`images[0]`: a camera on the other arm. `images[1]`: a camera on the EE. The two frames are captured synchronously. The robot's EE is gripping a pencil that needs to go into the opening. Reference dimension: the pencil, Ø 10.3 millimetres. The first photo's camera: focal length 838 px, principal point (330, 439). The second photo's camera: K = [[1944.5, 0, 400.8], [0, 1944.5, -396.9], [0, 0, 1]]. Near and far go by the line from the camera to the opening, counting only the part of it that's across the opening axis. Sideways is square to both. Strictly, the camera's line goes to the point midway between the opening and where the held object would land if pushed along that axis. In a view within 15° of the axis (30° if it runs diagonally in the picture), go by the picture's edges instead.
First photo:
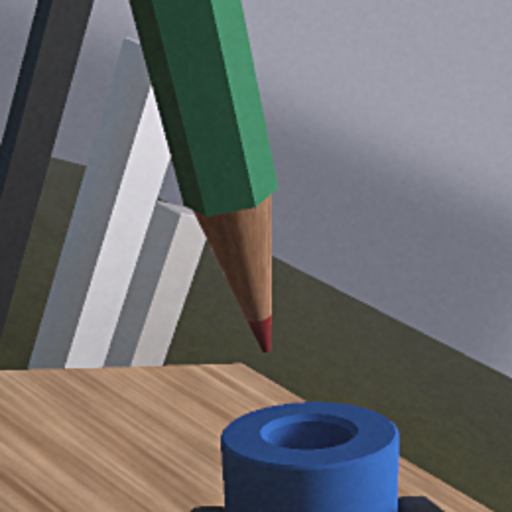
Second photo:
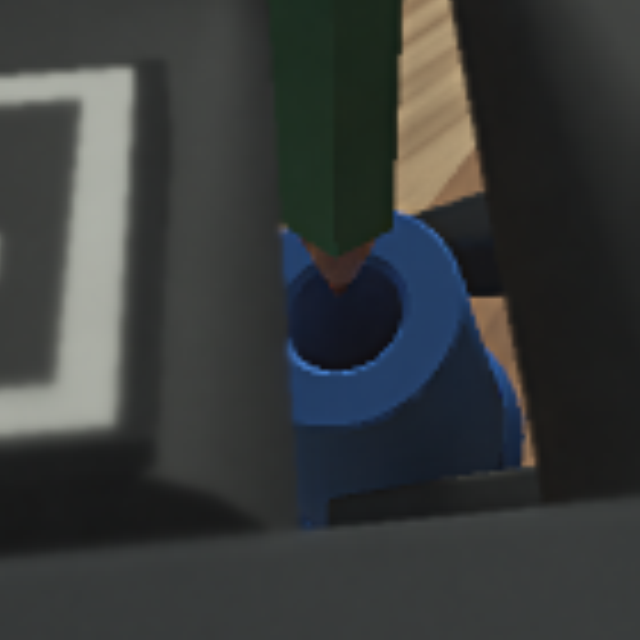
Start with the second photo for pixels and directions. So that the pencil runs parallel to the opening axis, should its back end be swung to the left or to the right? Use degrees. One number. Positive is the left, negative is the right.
+8.2

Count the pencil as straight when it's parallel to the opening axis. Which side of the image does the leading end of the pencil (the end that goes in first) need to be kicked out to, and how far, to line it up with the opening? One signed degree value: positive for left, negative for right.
-8.2°

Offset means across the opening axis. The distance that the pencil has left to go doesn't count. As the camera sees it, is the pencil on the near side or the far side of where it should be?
the near side

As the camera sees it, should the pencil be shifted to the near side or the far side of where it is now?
the far side

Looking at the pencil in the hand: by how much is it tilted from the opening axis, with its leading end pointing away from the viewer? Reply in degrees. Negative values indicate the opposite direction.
+14.0

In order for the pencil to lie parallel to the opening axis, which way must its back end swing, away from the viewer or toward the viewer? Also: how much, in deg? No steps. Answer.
away, 14.0°
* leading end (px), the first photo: (266, 350)
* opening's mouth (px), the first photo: (309, 430)
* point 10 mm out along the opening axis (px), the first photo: (307, 355)
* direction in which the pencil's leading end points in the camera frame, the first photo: [0.16, 0.80, 0.58]
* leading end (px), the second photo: (339, 289)
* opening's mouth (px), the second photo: (342, 311)
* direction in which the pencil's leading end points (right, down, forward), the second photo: [-0.02, 0.66, 0.75]
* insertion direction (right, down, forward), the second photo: [0.20, 0.76, 0.61]
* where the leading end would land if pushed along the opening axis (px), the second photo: (367, 360)
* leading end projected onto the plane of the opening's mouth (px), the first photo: (270, 440)

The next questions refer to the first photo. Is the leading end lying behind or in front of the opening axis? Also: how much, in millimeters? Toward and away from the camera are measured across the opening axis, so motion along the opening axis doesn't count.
in front, 2.8 mm

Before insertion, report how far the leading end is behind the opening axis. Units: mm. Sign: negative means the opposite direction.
-2.8
